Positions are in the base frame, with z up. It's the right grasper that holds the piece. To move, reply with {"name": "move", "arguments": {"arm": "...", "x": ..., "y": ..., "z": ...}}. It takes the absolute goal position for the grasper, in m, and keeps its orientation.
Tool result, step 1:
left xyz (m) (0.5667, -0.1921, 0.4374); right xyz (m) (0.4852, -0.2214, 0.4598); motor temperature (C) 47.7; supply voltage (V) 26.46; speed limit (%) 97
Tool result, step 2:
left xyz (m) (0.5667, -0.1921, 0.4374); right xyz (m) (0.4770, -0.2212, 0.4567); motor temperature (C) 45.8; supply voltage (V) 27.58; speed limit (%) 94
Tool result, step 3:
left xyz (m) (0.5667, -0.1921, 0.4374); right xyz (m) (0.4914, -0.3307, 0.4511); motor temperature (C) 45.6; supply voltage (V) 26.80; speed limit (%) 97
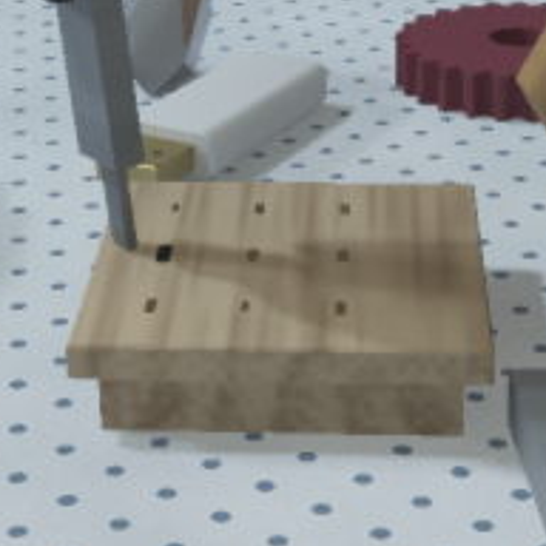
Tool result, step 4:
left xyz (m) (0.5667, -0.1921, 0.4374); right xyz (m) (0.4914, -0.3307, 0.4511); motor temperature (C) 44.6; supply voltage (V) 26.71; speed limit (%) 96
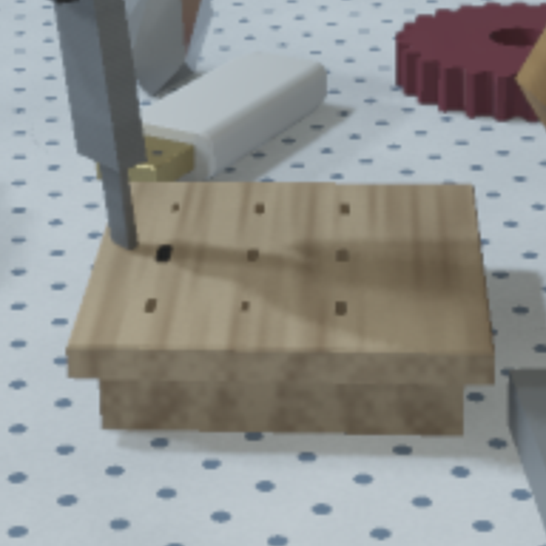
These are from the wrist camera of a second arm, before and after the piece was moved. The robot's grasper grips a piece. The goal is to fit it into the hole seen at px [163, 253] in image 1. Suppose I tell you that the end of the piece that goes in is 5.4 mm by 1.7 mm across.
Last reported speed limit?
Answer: 96%

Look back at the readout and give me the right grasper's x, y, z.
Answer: (0.4914, -0.3307, 0.4511)
